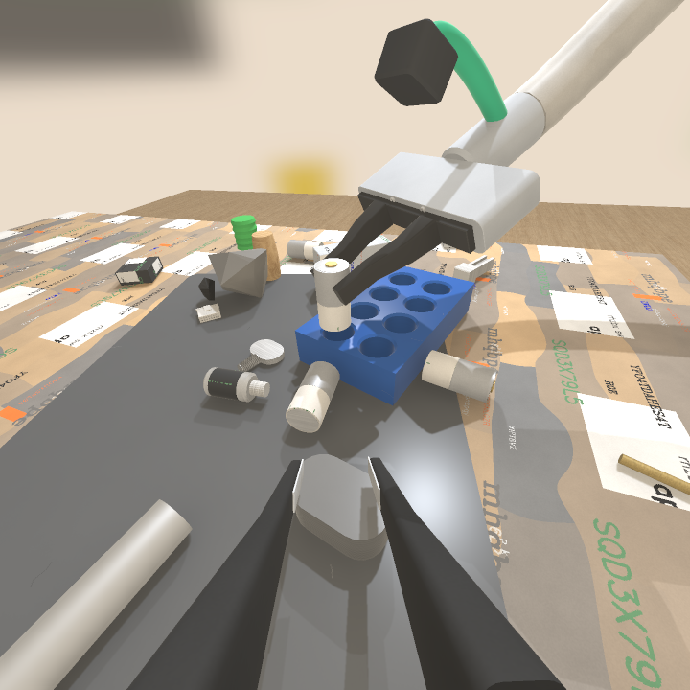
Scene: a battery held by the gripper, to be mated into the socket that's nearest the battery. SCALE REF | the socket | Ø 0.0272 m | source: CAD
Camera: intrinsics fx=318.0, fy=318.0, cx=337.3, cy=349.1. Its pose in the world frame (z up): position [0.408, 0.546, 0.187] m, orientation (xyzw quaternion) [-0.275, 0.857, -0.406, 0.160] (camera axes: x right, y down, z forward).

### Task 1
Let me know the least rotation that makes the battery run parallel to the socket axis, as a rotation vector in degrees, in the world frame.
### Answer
[0, 0, 0]
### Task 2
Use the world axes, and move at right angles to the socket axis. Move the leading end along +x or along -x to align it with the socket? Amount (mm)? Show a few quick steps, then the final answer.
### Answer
Move right ≈ 2.3 mm, along [-0.78, -0.63, 0.00]
Move farther from the camera ≈ 3.3 mm, along [0.63, -0.78, 0.00]
x: 2.3 × -0.78 + 3.3 × 0.63 = 0.3 mm
Answer: +x, 0.3 mm
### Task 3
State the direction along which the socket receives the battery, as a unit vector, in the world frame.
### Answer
[0.00, 0.00, -1.00]
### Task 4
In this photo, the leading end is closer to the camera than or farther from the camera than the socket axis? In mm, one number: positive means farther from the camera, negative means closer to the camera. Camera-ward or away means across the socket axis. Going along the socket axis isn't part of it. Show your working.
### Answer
Leading end at x=335, y=322, socket at x=338, y=330
Gap along the axis ≈ 9.8 mm
Pushed straight in, it lands at x=335, y=332
Its miss has a component of 2.3 px closer to the camera
Scale that way ≈ 0.68 px/mm
Offset = 2.3 / 0.68 = 3.4 mm
Answer: -3.4
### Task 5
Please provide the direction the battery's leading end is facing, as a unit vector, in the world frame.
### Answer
[0.00, 0.00, -1.00]
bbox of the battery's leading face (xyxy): [319, 314, 351, 331]
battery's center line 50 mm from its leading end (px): x=331, y=265
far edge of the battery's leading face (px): x=334, y=314
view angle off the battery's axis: 56 deg
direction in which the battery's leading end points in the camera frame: [0.05, 0.78, 0.62]
